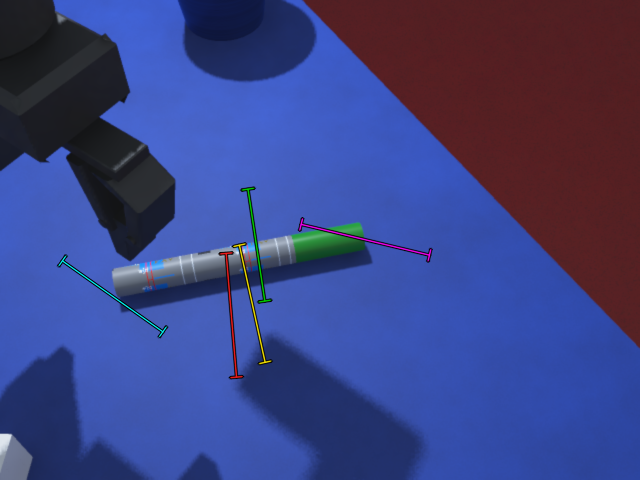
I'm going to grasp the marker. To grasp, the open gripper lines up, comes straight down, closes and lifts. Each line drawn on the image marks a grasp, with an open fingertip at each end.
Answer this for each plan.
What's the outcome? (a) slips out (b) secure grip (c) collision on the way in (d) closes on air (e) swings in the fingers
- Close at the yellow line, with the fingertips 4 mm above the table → b
